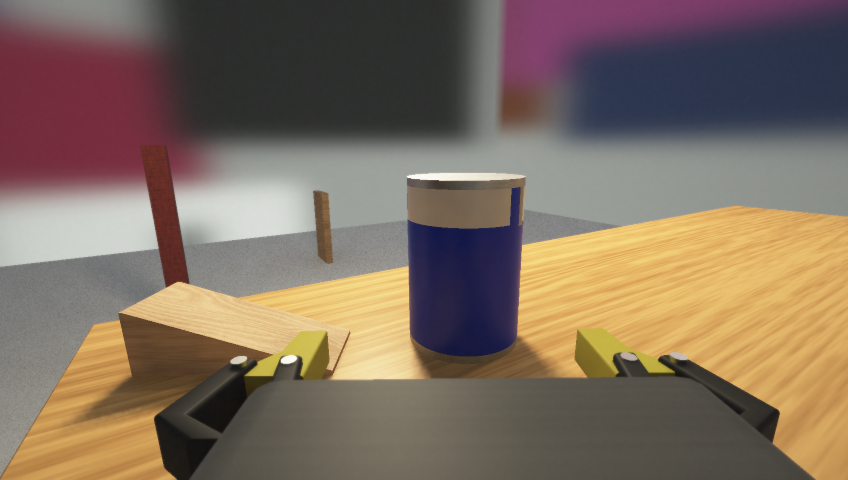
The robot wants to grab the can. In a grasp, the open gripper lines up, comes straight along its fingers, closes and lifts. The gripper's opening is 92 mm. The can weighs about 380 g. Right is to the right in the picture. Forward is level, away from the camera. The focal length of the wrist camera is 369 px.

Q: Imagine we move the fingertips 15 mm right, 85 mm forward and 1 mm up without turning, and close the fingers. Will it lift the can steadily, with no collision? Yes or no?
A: No
